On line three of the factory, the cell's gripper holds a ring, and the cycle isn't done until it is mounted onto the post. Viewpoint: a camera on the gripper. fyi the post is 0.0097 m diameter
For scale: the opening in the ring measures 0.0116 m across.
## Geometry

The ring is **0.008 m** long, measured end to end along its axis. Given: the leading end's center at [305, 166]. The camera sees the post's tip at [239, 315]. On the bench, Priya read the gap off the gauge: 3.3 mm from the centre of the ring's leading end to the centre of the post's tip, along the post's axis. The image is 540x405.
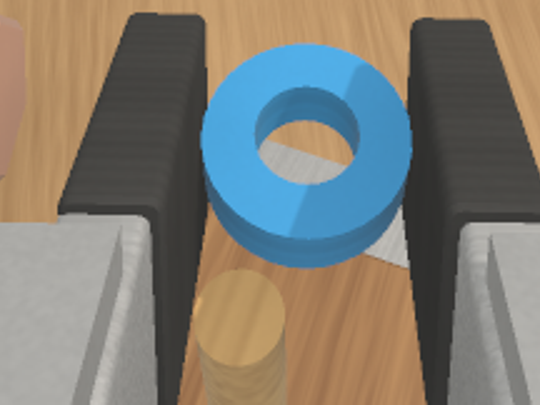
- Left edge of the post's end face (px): [193, 318]
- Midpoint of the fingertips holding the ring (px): [306, 115]
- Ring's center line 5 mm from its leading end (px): [306, 144]
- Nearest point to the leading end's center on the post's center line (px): [237, 303]
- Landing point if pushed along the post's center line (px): [305, 180]
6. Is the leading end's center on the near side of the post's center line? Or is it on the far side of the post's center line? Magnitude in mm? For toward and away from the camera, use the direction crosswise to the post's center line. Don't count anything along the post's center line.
14.6 mm to the far side
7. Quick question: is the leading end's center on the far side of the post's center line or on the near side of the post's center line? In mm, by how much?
14.6 mm to the far side
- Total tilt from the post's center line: 1.2°
